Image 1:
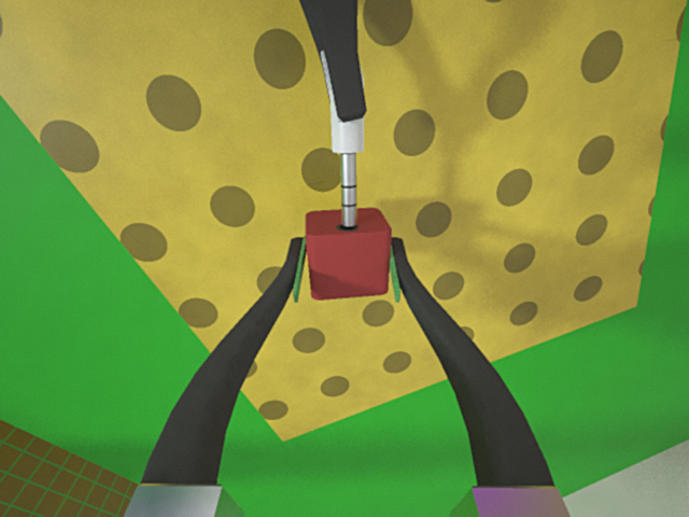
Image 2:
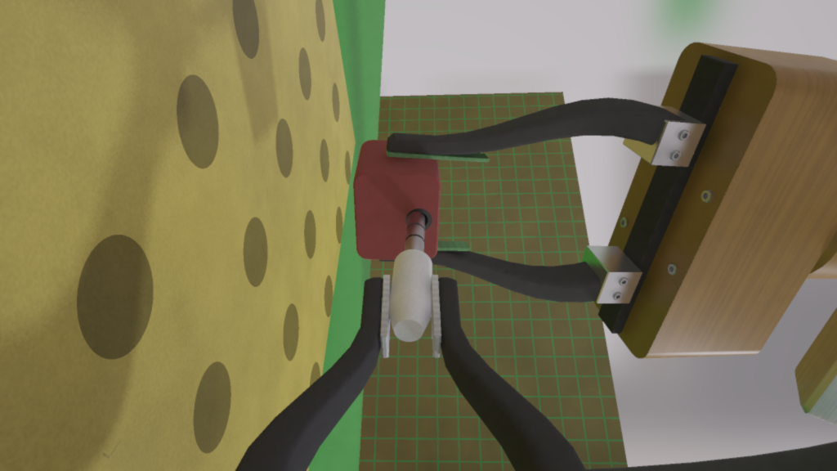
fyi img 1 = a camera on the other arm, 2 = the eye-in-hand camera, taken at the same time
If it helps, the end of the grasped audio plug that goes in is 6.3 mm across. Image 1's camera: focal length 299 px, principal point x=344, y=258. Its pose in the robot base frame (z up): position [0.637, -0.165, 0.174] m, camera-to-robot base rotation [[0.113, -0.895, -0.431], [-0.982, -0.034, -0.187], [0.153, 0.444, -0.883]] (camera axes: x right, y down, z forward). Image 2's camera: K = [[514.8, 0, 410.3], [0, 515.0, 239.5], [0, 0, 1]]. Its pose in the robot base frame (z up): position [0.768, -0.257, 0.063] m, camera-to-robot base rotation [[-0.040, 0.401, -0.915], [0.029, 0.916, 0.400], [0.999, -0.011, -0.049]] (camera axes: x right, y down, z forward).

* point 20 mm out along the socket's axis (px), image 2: x=419, y=250
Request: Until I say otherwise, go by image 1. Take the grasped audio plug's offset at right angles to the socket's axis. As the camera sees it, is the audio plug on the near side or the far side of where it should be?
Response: the far side
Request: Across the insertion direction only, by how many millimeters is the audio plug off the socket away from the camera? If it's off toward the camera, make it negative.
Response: +1.0 mm
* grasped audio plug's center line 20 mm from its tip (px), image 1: x=348, y=177
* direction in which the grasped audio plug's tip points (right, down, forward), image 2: [0.04, -0.53, 0.85]
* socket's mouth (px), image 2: x=418, y=220
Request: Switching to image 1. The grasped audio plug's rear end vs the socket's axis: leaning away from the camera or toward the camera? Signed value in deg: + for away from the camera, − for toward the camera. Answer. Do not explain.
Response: 2
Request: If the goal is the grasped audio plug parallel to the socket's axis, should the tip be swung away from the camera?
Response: yes
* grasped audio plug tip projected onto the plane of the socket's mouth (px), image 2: x=416, y=217
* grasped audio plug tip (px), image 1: x=349, y=225
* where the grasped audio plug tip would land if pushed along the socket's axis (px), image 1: x=349, y=226
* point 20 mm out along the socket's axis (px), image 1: x=346, y=179
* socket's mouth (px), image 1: x=347, y=227
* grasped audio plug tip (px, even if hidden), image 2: x=416, y=218
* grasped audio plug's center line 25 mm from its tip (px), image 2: x=413, y=256
